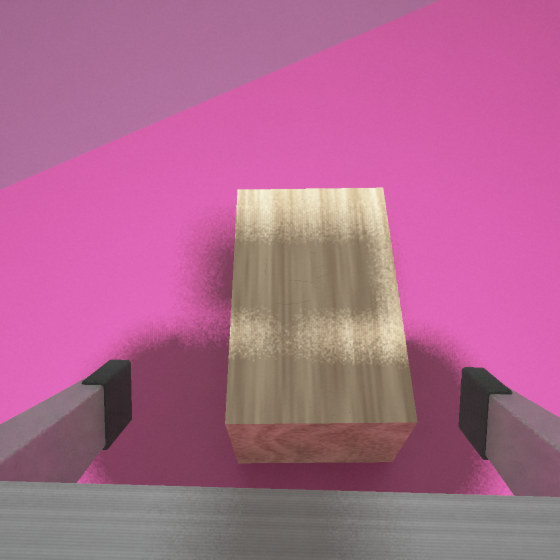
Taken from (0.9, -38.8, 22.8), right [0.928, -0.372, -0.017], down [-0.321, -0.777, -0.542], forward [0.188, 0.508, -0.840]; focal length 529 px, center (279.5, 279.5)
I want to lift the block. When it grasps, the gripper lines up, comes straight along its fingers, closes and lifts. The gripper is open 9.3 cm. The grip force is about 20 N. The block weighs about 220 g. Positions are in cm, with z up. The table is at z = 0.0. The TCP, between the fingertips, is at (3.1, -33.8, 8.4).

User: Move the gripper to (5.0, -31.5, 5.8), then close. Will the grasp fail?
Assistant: Yes.

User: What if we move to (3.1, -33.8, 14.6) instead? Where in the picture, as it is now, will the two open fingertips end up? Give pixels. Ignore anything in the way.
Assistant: (52, 270) and (551, 278)
